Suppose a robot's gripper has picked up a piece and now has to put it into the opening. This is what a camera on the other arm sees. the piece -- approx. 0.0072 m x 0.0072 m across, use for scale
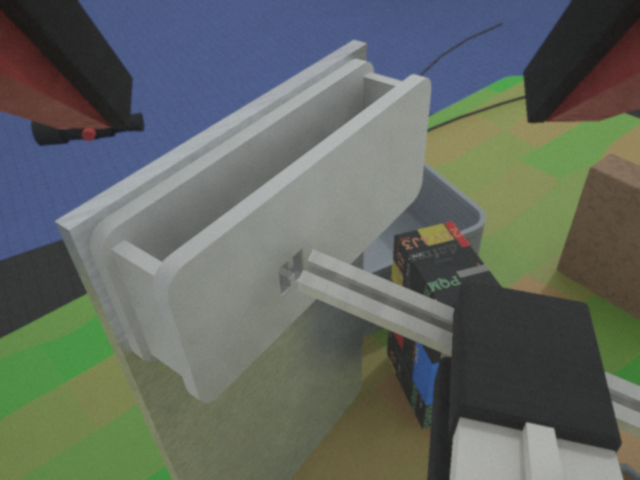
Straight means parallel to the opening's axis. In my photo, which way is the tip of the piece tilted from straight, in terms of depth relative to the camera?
Toward the camera

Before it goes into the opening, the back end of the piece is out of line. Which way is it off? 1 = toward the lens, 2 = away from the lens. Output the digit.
2

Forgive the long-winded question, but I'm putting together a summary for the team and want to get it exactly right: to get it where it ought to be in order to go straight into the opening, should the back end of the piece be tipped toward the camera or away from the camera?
Toward

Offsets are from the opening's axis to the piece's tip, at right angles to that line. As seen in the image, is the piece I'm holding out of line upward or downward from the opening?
upward

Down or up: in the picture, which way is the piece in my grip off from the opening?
up

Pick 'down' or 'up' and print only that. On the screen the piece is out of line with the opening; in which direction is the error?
up

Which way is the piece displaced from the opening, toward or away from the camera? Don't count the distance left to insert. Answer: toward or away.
toward
